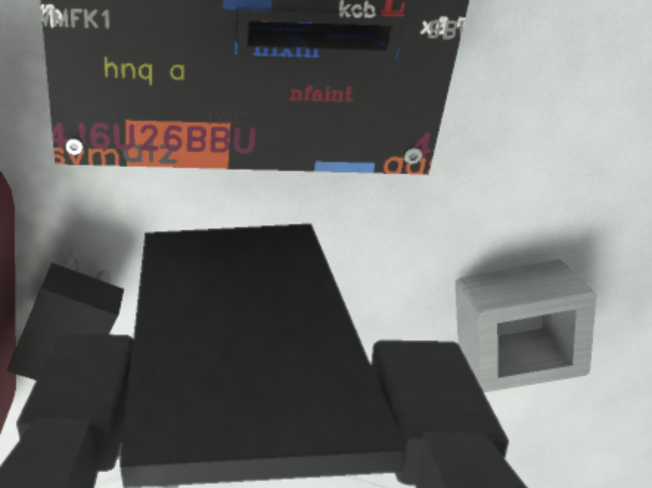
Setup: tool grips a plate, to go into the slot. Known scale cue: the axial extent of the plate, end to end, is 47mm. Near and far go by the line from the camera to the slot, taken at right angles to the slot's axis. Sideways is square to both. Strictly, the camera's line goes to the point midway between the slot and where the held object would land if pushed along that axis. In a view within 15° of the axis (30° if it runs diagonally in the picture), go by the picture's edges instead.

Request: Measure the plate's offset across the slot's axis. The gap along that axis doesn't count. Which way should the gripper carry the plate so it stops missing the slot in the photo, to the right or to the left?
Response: It should carry it to the right.

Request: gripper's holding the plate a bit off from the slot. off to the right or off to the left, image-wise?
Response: to the left

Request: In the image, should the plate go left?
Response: No

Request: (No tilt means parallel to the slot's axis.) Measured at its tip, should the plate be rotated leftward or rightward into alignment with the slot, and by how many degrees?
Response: Rightward, 2°

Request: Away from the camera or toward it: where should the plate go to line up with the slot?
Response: Toward it

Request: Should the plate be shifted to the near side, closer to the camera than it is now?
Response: Yes

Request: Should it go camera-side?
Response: Yes.

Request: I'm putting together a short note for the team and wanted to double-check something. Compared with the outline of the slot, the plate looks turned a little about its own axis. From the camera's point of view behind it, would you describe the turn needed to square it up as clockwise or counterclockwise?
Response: Clockwise
